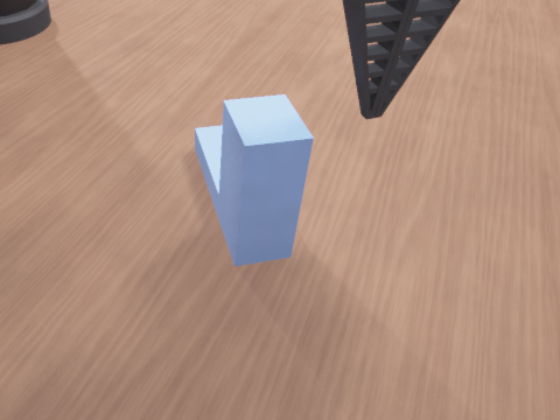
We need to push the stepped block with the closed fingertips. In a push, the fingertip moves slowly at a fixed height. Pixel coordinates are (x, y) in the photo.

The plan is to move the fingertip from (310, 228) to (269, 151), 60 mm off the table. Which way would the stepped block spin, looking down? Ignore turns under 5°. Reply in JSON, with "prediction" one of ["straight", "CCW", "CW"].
{"prediction": "straight"}
